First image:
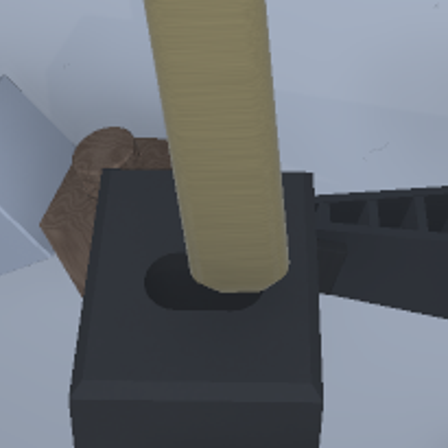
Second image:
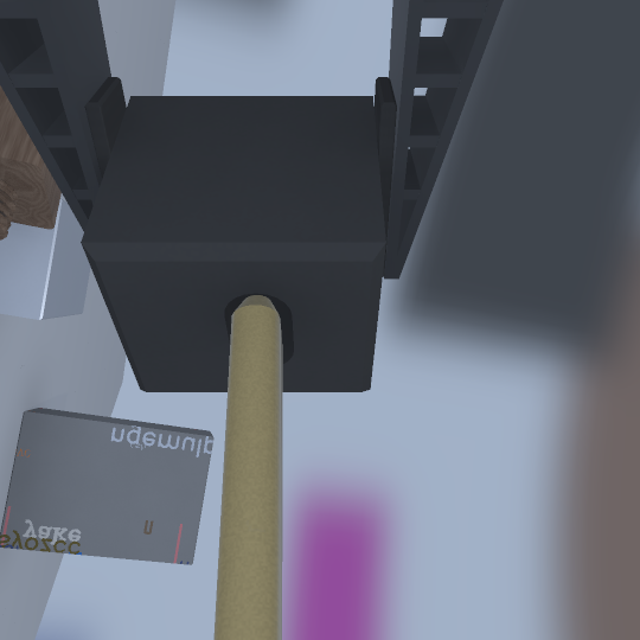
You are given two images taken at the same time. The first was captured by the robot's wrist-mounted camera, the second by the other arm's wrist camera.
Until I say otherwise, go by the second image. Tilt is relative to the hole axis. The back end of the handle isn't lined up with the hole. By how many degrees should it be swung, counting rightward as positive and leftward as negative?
-2.5°
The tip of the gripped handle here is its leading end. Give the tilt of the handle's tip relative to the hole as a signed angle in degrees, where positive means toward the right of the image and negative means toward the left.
-2.5°
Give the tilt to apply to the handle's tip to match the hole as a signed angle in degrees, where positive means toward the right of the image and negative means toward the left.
+2.5°
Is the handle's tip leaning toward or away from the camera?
It's leaning toward the camera.
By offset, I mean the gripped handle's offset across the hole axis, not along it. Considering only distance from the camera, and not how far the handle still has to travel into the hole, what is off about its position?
It is too close to the camera
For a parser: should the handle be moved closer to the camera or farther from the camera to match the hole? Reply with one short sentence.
It should be moved farther from the camera.
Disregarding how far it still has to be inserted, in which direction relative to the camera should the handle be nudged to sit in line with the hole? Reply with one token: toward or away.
away
